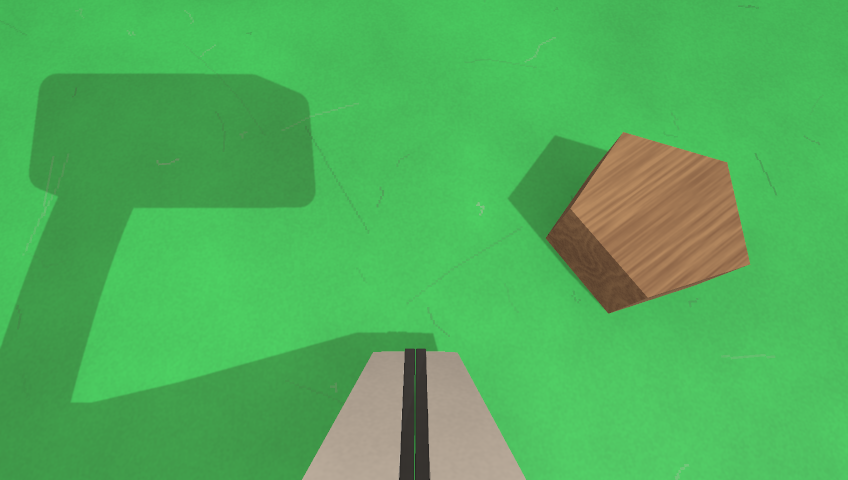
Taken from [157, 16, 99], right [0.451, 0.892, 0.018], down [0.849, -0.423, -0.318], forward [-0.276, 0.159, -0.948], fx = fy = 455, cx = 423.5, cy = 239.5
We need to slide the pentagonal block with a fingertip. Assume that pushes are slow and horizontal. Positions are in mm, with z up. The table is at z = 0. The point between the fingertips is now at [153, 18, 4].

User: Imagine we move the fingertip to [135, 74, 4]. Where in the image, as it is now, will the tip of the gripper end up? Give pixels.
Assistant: [594, 182]

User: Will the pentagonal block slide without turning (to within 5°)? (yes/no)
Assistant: no

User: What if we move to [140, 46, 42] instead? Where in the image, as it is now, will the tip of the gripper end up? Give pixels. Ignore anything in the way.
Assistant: [554, 171]
